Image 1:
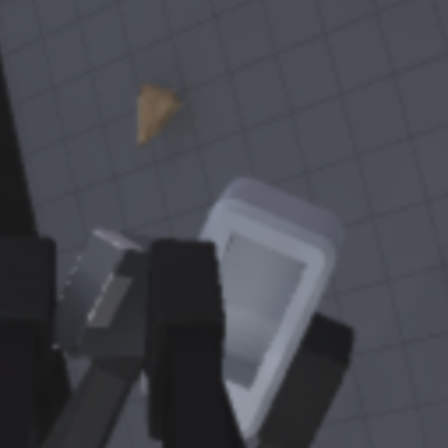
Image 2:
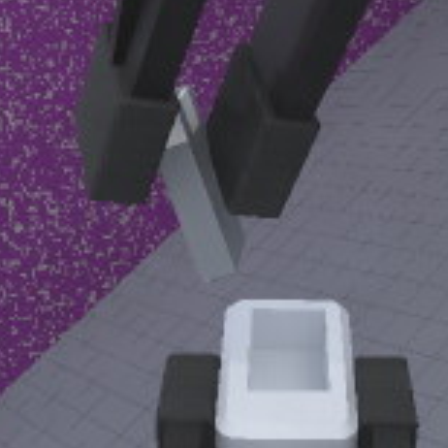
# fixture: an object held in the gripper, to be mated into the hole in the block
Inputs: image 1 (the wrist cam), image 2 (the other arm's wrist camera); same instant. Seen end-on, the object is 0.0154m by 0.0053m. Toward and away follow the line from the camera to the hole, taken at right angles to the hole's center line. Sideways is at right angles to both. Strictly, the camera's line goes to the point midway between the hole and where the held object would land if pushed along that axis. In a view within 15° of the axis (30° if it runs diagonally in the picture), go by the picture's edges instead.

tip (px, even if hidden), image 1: (172, 296)
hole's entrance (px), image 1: (241, 312)
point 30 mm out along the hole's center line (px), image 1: (205, 386)
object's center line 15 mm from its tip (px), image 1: (123, 295)
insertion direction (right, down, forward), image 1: [0.28, -0.11, 0.95]
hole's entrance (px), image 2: (288, 348)
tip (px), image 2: (225, 261)
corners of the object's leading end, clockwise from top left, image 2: (215, 249), (246, 239), (236, 274), (202, 284)
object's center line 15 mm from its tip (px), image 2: (191, 169)
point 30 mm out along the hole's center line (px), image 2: (292, 171)
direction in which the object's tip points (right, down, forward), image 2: [0.33, 0.91, 0.24]
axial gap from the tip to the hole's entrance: 13.6 mm
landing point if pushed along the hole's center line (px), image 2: (226, 336)
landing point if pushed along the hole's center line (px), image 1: (190, 269)
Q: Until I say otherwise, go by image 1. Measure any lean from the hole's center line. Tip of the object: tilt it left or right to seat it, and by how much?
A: Left by 20.5°
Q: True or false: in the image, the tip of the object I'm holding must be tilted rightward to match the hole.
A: False
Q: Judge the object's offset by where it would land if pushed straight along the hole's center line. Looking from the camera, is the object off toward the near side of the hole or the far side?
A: Near side
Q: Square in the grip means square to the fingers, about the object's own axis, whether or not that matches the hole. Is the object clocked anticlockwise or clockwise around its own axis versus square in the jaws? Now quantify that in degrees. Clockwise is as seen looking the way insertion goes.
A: 28.5° clockwise
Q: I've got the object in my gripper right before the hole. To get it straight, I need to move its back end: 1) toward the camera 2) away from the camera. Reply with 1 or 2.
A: 2
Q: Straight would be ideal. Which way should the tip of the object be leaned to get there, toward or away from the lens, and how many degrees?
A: Toward the lens, 9.1°
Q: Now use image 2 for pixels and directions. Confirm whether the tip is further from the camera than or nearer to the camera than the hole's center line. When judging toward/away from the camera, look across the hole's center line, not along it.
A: further
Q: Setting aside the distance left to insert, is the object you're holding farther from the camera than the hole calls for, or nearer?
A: Farther
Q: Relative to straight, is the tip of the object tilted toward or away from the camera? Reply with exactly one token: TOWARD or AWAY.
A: TOWARD
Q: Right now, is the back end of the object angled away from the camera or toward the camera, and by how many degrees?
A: Away from the camera, 11.7 degrees
